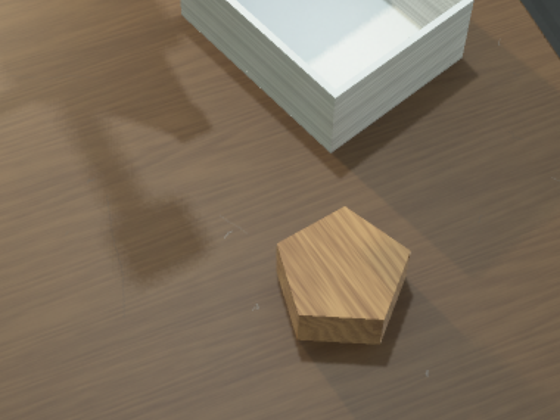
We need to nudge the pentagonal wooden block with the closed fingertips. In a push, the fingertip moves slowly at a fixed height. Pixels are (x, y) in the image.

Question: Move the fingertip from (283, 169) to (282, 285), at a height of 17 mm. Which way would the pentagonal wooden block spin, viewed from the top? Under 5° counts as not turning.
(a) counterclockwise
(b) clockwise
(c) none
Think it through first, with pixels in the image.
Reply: In the image, it goes mostly down.
The center of mass is at (341, 279).
The push's line passes left of the center of mass.
Pushing down, left of the center of mass, turns it counterclockwise.
Answer: a
